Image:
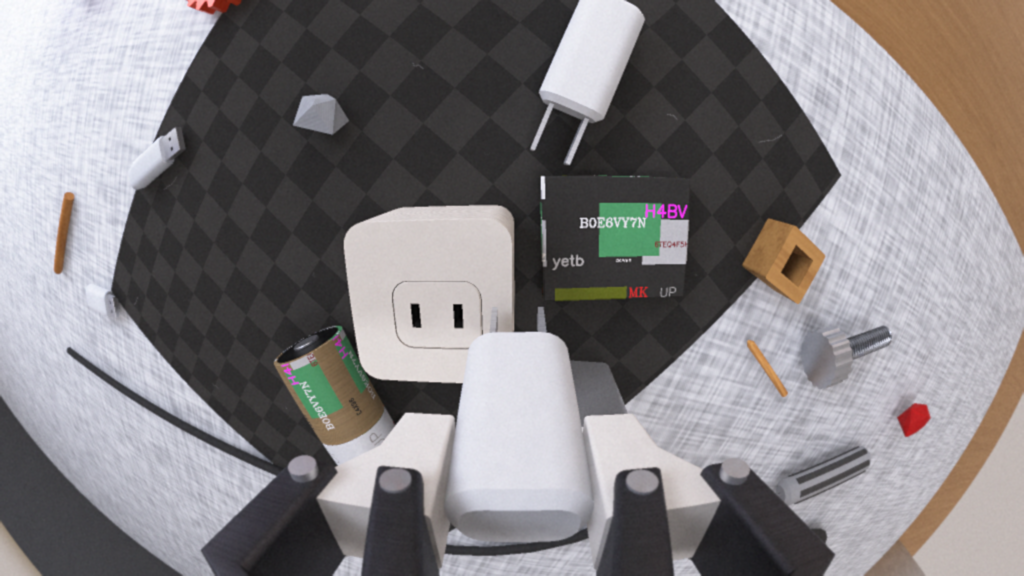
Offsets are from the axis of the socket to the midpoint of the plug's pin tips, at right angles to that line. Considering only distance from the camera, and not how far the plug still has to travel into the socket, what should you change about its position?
Move it farther from the camera
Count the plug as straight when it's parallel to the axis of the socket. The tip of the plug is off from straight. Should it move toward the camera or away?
away
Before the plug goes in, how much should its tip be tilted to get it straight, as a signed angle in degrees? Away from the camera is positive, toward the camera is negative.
+9°
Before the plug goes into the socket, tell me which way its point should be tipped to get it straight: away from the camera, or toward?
Away
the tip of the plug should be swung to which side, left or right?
right
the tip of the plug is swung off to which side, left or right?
left
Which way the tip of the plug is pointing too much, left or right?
It points too much to the left.
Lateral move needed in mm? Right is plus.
-22.2 mm
